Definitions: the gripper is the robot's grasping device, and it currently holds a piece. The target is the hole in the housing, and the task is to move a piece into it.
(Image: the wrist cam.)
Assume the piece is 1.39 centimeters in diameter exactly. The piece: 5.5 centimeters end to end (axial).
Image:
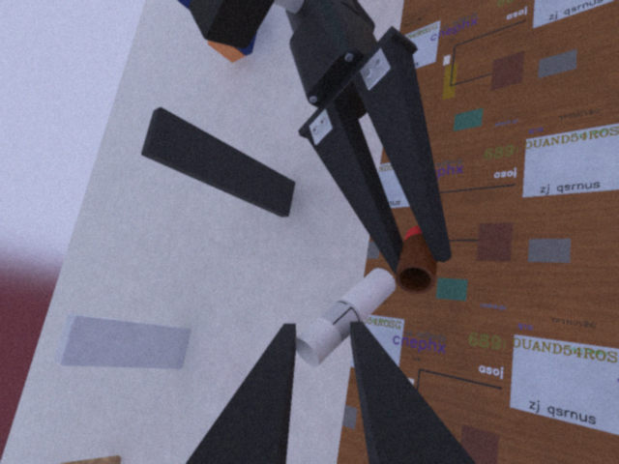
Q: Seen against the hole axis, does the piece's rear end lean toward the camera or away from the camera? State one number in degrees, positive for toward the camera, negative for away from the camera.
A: -3
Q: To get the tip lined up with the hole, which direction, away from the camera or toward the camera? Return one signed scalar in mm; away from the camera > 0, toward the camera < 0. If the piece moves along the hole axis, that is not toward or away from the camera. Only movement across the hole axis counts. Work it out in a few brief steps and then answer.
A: Tip at [384, 279], hole at [414, 279]
Gap along the axis ≈ 3.9 mm
Pushed straight in, it lands at [385, 274]
Its miss has a component of 2.2 px away from the camera
Scale that way ≈ 1.57 px/mm
Offset = 2.2 / 1.57 = 1.4 mm
=> -1.4
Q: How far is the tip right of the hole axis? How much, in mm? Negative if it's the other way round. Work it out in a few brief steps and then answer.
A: Tip at [384, 279], hole at [414, 279]
Gap along the axis ≈ 3.9 mm
Pushed straight in, it lands at [385, 274]
Its miss has a component of 29.6 px left
Scale that way ≈ 2.13 px/mm
Offset = 29.6 / 2.13 = 13.9 mm
=> -13.9
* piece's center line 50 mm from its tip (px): [314, 345]
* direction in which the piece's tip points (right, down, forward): [0.67, -0.47, 0.57]
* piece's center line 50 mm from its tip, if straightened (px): [360, 364]
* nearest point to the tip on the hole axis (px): [413, 284]
